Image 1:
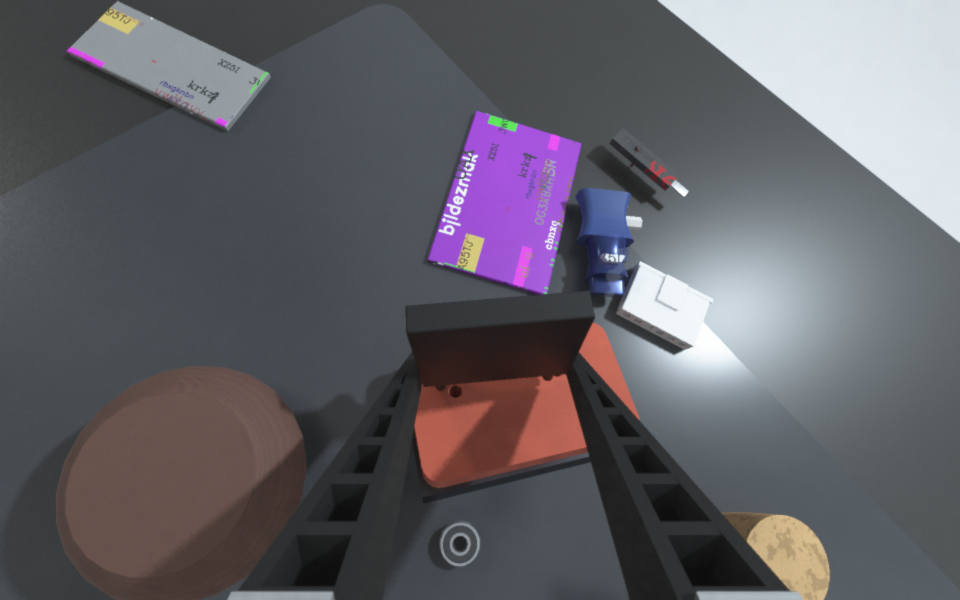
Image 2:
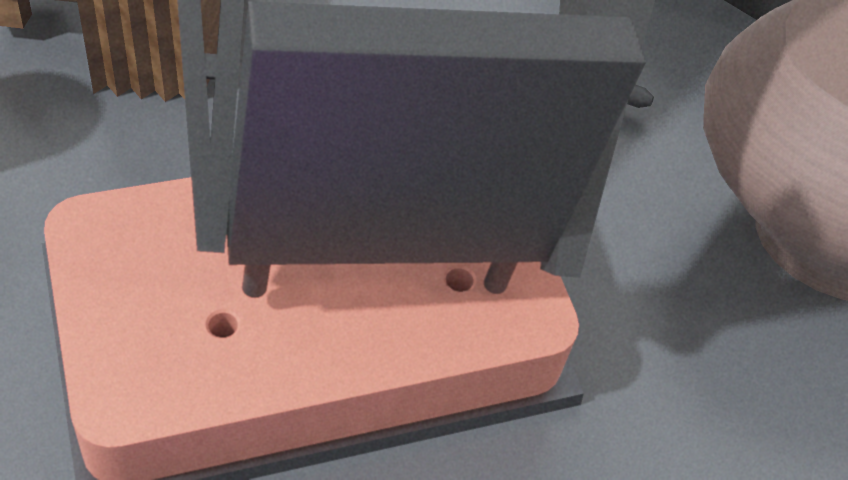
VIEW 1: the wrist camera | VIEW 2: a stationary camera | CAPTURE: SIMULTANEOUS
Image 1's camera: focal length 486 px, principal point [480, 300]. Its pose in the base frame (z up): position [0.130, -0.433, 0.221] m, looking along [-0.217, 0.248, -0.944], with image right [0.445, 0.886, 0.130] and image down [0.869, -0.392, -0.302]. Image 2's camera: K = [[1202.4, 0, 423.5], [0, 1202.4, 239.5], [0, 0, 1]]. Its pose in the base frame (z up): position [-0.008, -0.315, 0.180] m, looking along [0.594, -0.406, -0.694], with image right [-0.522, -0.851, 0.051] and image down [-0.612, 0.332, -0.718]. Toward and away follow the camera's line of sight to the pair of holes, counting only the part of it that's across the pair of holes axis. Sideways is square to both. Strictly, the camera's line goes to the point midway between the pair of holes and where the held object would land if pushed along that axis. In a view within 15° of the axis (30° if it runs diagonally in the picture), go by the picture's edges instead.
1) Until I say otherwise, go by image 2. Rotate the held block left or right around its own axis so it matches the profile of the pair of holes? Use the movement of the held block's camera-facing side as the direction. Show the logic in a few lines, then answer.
Across its leading end, its midline runs from [241, 289] to [505, 285]
Matched to the pair of holes, that would run from [244, 306] to [500, 270]
So it's rolled about 8° left
Answer: right
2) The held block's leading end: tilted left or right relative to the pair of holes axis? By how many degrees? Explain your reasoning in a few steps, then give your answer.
Leading end at [377, 287]
50 mm back along its center line: [432, 98]
If it were straight, that would be at [403, 100]
The difference has a component of 28.7 px right
At about 6.92 px/mm, that's 28.7 / 6.92 = 4.1 mm
Its back end leans asin(4.1 / 50) = 5° that way, so its leading end points left
Answer: 5° left
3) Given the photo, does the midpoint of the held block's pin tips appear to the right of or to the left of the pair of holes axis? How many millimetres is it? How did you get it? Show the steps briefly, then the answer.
Leading end at [377, 287], pair of holes at [344, 300]
Gap along the axis ≈ 2.5 mm
Pushed straight in, it lands at [376, 295]
Its miss has a component of 30.6 px right
Scale that way ≈ 5.59 px/mm
Offset = 30.6 / 5.59 = 5.5 mm
Answer: 5.5 mm right
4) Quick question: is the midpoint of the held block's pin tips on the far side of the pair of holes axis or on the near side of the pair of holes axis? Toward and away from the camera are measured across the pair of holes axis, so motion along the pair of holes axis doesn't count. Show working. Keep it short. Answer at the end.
Image 2: leading end at [377, 287], pair of holes at [344, 300]
Image 1: leading end at [494, 381], pair of holes at [507, 380]
Let g be the gap along the axis, d the offset away from image 2's camera, and s the offset to the right in image 2
s ≈ 5.5 mm
In image 2 it looks 2.9 mm out along the axis: 0.53 g + 0.85 d - 0.02 s = 2.9
In image 1 it looks -2.2 mm out along the axis: 0.36 g - 0.9 d - 0.24 s = -2.2
Solving: g = 2.5 mm, d = 2.0 mm
Answer: far side
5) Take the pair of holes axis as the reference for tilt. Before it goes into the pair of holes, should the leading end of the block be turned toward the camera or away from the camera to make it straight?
away
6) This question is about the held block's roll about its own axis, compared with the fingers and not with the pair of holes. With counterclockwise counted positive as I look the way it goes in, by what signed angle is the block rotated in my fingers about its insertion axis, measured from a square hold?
5°
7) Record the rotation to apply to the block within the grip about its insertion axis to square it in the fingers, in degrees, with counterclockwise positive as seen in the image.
-5°
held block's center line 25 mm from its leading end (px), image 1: [496, 359]
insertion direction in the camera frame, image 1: [-0.09, 0.48, 0.87]
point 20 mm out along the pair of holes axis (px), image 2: [351, 236]
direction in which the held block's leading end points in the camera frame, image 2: [-0.19, 0.58, 0.79]
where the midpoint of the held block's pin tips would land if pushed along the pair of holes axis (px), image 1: [493, 383]
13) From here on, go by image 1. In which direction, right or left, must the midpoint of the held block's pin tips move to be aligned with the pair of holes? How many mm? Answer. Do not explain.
4.9 mm right
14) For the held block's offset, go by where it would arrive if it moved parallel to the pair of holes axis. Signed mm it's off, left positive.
4.9 mm
